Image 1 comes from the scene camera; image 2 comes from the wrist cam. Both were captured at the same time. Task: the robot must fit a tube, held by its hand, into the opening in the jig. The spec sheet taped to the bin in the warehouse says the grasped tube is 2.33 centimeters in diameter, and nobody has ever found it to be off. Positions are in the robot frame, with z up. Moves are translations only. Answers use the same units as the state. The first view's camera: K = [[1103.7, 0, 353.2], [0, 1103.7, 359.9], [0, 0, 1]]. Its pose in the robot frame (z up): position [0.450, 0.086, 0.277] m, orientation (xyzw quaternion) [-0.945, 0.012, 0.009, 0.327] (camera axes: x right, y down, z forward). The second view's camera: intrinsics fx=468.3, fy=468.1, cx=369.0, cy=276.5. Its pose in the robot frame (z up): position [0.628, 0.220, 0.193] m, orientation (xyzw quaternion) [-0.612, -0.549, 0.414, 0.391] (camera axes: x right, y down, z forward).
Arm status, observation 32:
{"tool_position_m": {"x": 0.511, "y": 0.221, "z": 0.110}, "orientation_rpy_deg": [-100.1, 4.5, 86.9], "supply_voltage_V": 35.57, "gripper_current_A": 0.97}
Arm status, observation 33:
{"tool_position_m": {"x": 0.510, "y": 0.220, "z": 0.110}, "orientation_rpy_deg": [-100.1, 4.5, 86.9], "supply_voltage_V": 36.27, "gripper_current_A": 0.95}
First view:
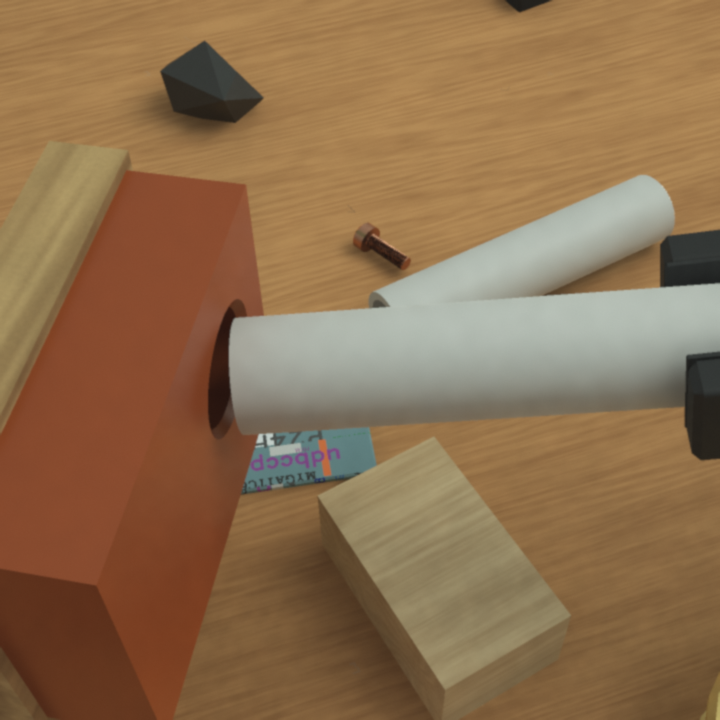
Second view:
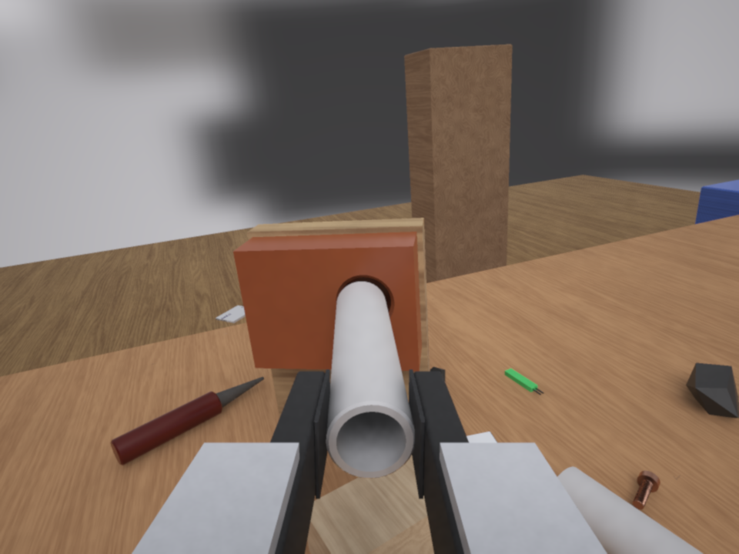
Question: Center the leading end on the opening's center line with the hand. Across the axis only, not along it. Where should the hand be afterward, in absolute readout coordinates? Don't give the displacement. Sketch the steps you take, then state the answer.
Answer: Now at {"x": 0.510, "y": 0.220, "z": 0.110}
Move by {"x": 0.000, "y": 0.001, "z": 0.000}
x: 0.510 + 0.000 = 0.510
y: 0.220 + 0.001 = 0.221
z: 0.110 + 0.000 = 0.110
So: {"x": 0.510, "y": 0.221, "z": 0.110}
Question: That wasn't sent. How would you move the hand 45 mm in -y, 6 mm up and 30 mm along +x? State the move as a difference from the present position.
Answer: {"x": 0.030, "y": -0.045, "z": 0.006}
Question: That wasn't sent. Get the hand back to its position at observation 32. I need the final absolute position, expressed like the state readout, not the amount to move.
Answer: {"x": 0.511, "y": 0.221, "z": 0.110}
